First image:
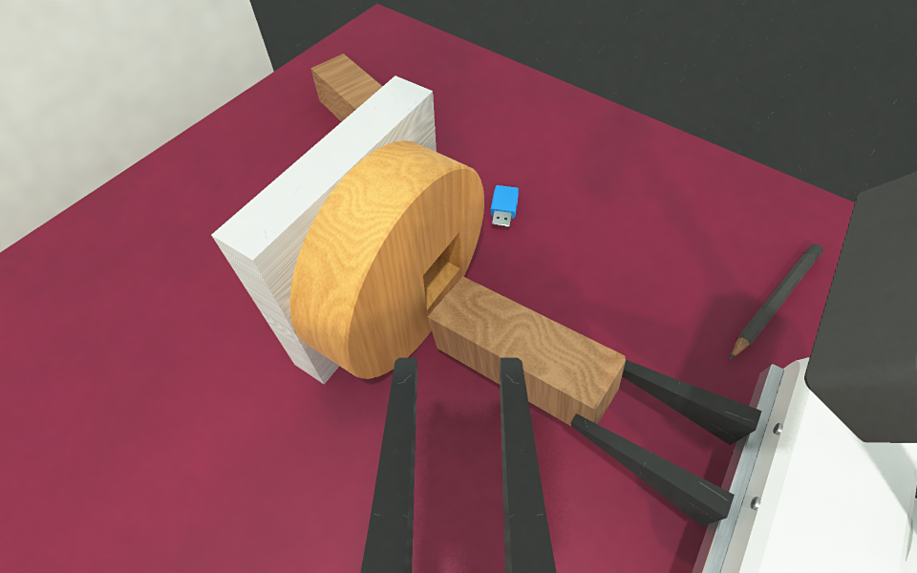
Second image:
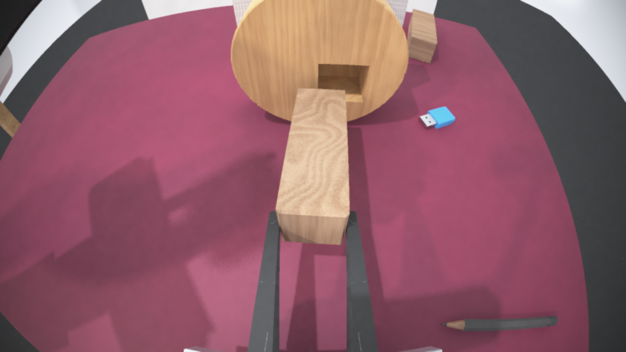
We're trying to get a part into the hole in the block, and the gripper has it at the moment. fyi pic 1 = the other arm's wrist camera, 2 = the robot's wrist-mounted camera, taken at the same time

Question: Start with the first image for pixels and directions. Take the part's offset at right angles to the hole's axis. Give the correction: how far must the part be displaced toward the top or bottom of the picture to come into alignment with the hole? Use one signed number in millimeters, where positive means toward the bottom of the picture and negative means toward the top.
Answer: -17.6 mm
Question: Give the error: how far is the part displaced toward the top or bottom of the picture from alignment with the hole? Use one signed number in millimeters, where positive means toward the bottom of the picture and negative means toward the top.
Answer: +17.6 mm
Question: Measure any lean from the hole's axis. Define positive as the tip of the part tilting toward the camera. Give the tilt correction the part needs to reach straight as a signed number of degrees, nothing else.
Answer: 8.7
